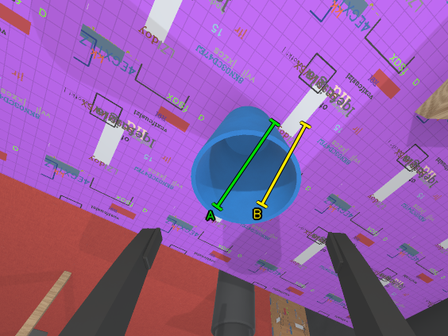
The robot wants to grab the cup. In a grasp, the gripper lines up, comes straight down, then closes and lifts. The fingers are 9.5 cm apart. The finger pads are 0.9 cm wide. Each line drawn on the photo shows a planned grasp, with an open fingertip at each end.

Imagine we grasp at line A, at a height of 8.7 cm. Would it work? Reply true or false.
true
